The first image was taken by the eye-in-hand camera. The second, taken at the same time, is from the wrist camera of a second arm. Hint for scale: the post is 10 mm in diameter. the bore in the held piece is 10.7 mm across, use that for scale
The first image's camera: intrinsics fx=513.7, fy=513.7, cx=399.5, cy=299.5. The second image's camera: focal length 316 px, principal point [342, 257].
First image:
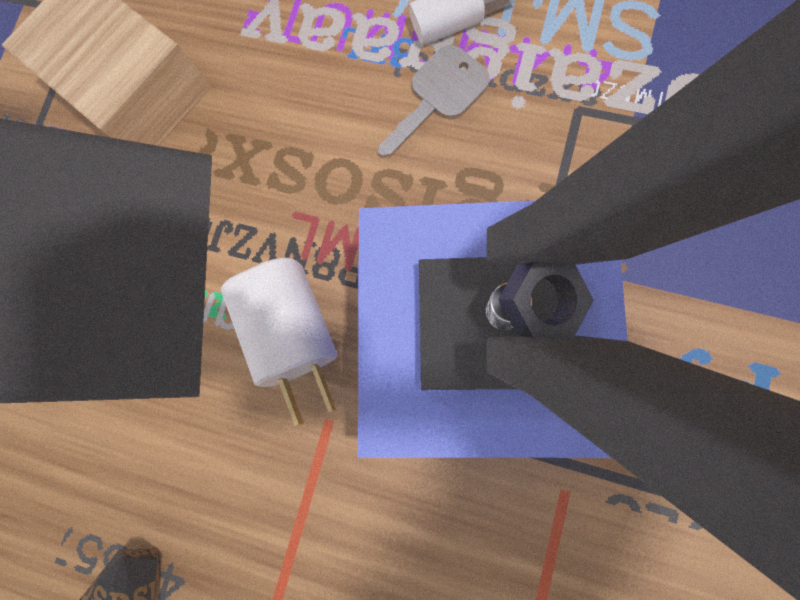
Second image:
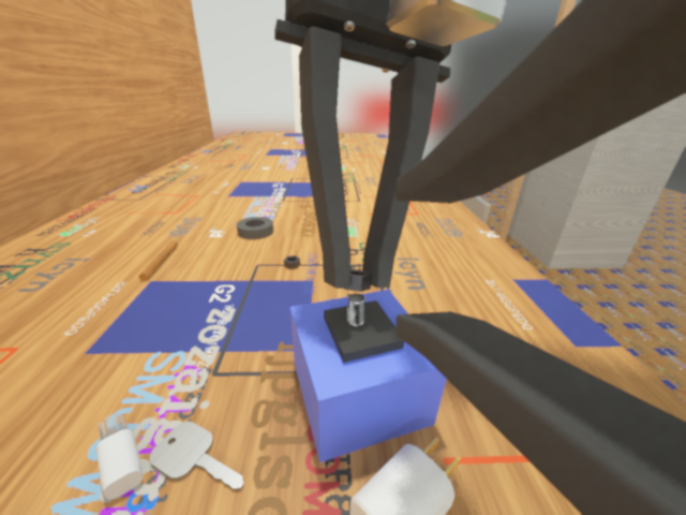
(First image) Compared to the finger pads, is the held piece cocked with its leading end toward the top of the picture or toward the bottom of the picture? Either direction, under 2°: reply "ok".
ok

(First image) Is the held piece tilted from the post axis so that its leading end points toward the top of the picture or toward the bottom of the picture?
Up

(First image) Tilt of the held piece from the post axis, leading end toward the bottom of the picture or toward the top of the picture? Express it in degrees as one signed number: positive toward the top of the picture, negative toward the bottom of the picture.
10

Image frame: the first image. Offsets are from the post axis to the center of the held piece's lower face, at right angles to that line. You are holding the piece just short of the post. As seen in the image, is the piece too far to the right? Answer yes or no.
Yes

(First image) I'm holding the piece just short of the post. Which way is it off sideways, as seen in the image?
Right.

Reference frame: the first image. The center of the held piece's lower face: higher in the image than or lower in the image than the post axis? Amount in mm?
0 mm

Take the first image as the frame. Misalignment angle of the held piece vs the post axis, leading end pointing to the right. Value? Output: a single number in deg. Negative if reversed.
-17

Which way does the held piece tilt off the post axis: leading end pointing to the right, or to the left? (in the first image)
Left

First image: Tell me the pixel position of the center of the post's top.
[511, 302]

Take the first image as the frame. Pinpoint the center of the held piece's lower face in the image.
[535, 299]

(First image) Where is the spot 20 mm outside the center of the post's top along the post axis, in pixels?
[522, 285]

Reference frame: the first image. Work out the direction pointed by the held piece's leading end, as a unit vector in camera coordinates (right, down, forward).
[-0.20, 0.00, 0.98]

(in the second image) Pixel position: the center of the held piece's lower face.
[354, 287]

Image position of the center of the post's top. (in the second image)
[356, 297]

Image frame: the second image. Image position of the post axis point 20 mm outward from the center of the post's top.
[358, 267]

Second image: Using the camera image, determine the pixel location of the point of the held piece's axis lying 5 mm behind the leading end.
[355, 279]

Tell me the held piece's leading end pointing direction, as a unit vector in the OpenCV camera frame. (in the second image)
[-0.09, 0.98, 0.16]

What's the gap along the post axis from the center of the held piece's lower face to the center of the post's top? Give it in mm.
4 mm

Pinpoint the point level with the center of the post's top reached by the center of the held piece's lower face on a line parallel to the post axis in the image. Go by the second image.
[354, 292]

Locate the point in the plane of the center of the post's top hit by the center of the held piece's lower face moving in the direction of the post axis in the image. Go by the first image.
[533, 302]
